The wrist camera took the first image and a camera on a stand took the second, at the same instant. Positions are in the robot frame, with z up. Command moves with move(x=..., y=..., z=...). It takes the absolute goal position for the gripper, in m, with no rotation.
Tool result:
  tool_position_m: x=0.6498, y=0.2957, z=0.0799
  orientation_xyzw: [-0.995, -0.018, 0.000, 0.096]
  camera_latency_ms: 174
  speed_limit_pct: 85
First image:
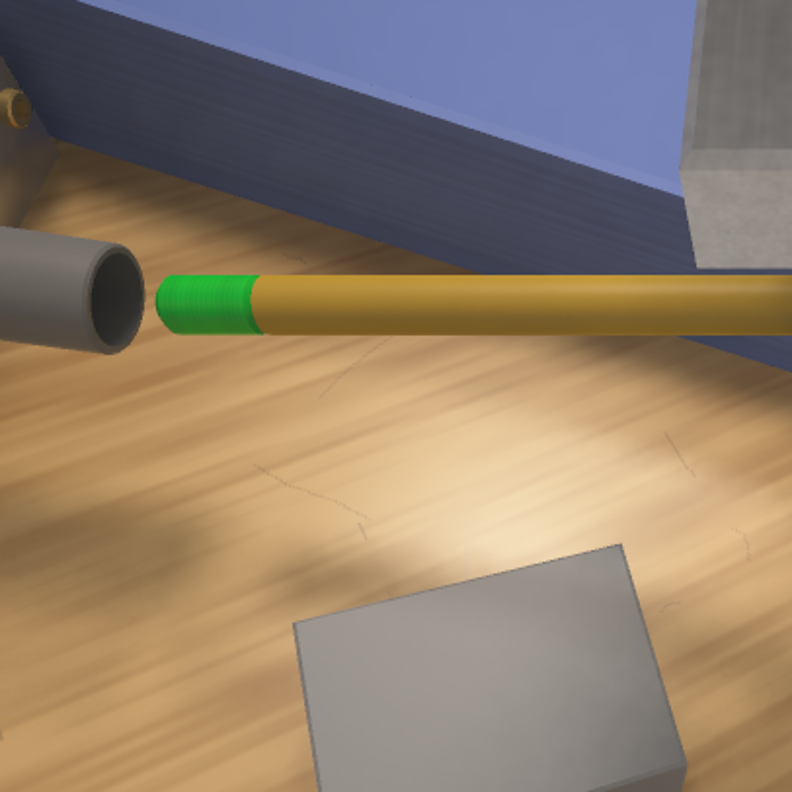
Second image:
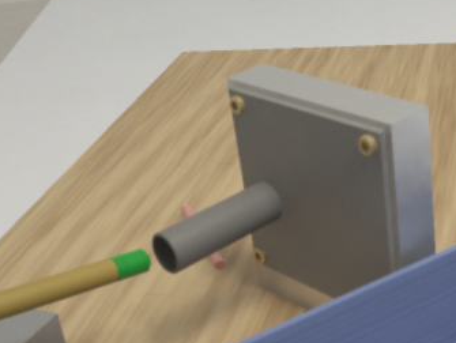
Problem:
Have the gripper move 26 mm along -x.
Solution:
move(x=0.6238, y=0.2957, z=0.0799)
